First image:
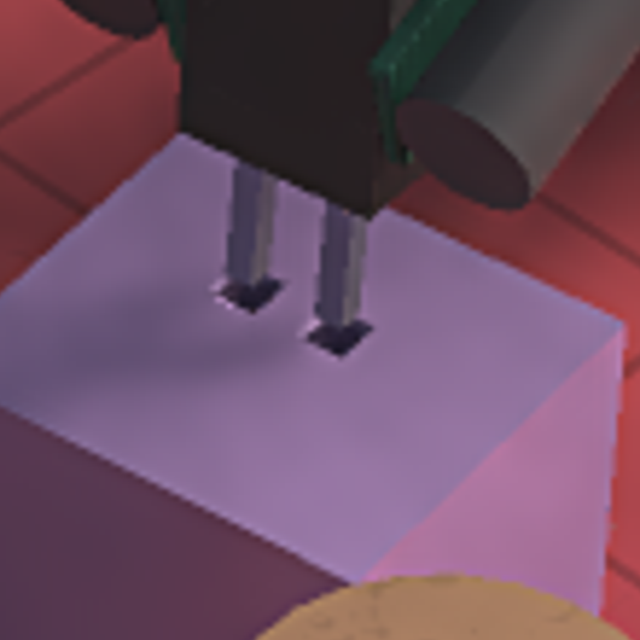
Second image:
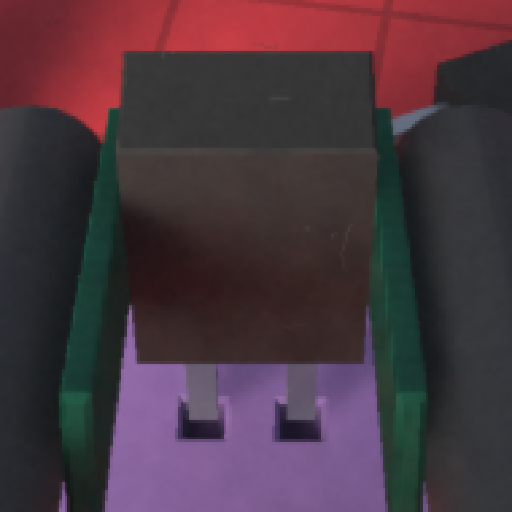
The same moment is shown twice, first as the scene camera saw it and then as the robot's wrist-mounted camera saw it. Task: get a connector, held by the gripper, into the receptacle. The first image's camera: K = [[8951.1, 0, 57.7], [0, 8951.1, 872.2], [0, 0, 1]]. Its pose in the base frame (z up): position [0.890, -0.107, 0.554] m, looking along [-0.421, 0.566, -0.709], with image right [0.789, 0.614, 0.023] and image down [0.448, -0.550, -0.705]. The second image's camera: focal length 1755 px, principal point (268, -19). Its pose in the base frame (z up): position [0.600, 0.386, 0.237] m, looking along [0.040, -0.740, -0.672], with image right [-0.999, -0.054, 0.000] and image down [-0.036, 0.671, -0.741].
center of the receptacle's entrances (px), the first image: (291, 309)
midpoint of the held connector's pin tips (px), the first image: (291, 294)
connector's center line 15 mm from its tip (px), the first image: (307, 133)
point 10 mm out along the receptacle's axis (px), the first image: (296, 207)
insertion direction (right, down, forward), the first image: [-0.02, 0.71, 0.71]
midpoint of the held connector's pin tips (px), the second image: (252, 407)
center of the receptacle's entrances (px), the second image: (252, 418)
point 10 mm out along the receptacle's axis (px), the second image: (251, 345)
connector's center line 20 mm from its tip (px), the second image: (250, 266)
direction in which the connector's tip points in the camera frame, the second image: [0.00, 0.70, 0.72]
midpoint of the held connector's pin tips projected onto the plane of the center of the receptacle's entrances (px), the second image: (252, 417)
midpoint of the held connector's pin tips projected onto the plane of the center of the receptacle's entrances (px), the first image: (290, 309)

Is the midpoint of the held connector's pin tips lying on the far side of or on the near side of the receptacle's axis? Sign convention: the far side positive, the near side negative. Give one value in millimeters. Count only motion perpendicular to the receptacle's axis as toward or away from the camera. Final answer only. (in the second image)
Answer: 0

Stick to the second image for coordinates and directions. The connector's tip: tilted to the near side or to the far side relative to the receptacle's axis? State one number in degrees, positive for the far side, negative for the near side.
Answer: 4

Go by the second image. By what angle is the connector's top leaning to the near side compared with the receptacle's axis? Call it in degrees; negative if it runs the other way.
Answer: 4
